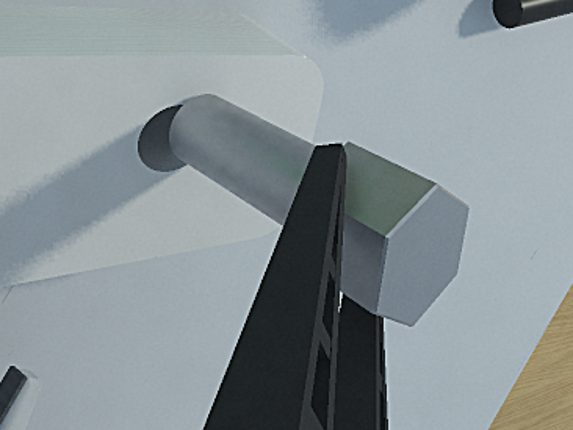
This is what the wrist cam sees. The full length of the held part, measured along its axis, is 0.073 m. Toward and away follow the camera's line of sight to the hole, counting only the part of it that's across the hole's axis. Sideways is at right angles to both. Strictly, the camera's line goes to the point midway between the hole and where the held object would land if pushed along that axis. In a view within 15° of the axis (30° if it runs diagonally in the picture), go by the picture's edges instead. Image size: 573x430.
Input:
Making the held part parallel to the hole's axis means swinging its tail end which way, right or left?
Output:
left

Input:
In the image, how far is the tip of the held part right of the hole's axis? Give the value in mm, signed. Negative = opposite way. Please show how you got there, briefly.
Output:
Tip at (200, 128), hole at (174, 138)
Gap along the axis ≈ 1.8 mm
Pushed straight in, it lands at (197, 125)
Its miss has a component of 26.7 px right
Scale that way ≈ 4.15 px/mm
Offset = 26.7 / 4.15 = 6.4 mm
Final answer: 6.4

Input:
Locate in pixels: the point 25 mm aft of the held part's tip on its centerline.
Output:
(262, 163)
